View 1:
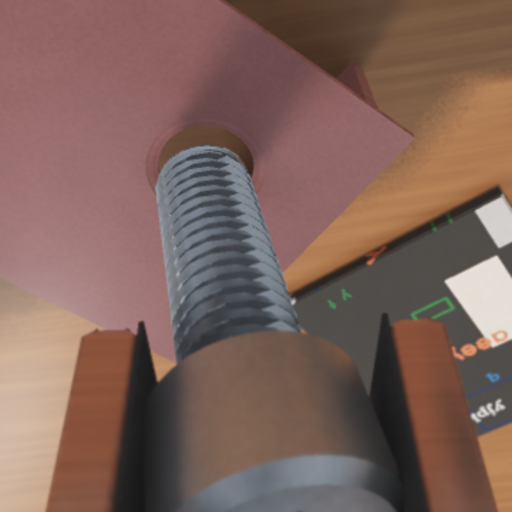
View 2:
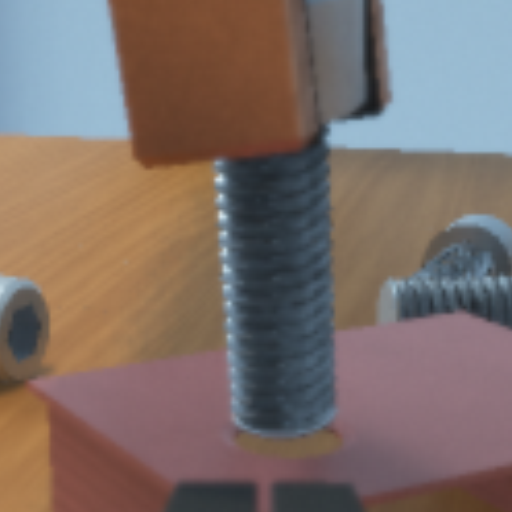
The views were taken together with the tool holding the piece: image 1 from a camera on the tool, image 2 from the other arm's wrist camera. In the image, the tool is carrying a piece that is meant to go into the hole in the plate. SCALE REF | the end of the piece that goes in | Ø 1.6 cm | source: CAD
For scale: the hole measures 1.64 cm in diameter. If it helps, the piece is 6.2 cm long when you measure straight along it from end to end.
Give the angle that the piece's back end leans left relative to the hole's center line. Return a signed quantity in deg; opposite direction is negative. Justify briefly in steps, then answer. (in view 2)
Tip at (284, 416)
30 mm back along its center line: (274, 221)
If it were straight, that would be at (291, 210)
The difference has a component of 16.2 px left
At about 7.27 px/mm, that's 16.2 / 7.27 = 2.2 mm
Its back end leans asin(2.2 / 30) = 4° that way, so its tip points right
Answer: 4
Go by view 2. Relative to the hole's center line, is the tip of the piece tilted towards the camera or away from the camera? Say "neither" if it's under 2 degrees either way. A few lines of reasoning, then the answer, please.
If it were straight, the piece would be seen about 71° from end-on
It's seen about 62° from end-on
Its back end leans 71 - 62 = 9° towards the camera, so its tip points away from the camera
Answer: Away
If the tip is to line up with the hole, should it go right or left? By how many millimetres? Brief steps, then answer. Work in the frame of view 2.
Tip at (284, 416), hole at (288, 433)
Gap along the axis ≈ 2.4 mm
Pushed straight in, it lands at (283, 431)
Its miss has a component of 4.9 px left
Scale that way ≈ 6.71 px/mm
Offset = 4.9 / 6.71 = 0.7 mm
Answer: Right, 0.7 mm
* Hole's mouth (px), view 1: (205, 170)
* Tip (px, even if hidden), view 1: (202, 182)
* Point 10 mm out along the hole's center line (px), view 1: (202, 204)
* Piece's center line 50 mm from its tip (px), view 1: (261, 445)
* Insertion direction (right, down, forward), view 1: [-0.02, -0.50, 0.87]
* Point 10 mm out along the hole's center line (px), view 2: (291, 368)
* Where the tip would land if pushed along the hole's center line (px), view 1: (203, 174)
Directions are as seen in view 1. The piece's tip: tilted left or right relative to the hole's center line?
Left
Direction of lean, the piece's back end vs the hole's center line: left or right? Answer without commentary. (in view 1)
Right
